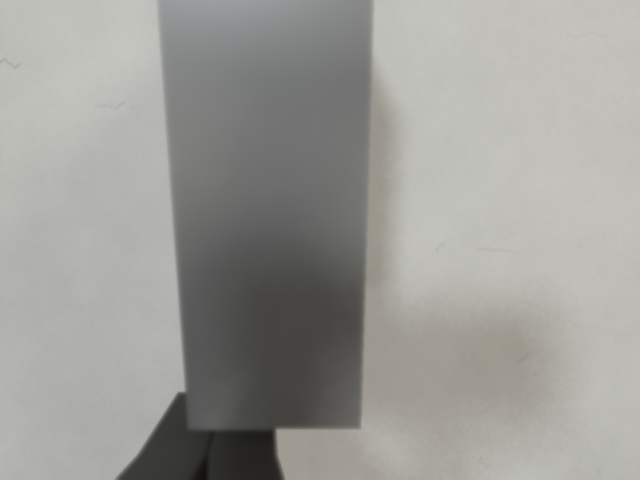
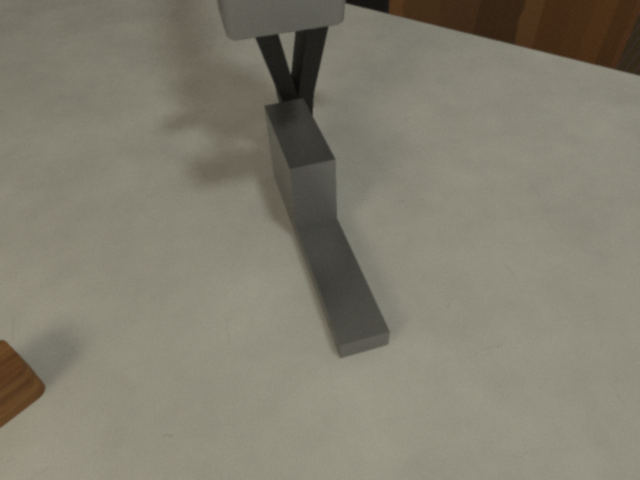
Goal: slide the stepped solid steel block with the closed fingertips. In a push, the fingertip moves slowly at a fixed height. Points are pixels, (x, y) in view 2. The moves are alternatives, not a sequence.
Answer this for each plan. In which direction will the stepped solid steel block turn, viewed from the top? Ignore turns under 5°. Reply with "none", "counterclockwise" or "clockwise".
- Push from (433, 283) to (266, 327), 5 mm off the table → clockwise
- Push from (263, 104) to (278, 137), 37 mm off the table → none
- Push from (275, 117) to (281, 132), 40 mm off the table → none
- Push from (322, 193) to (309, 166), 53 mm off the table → none
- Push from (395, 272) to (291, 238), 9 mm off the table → clockwise
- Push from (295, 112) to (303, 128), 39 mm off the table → none
